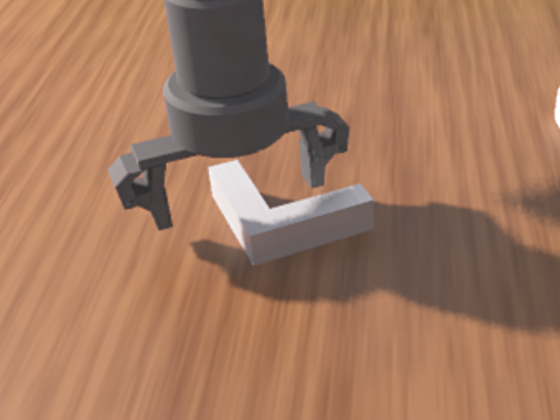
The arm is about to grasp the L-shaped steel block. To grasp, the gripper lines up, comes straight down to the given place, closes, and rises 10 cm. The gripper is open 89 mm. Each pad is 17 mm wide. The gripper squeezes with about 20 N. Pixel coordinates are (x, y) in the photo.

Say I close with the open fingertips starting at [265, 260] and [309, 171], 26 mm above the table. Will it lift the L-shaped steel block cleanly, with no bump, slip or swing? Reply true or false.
false
